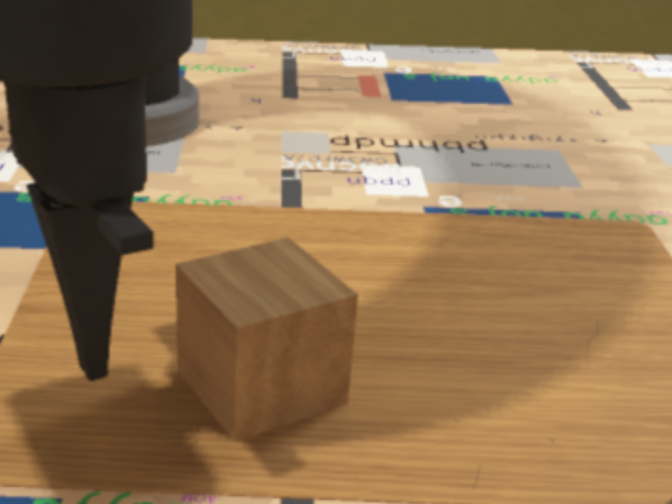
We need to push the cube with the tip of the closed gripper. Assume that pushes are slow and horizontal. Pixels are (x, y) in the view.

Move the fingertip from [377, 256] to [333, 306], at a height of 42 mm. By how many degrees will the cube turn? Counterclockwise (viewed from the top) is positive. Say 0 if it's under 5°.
-19
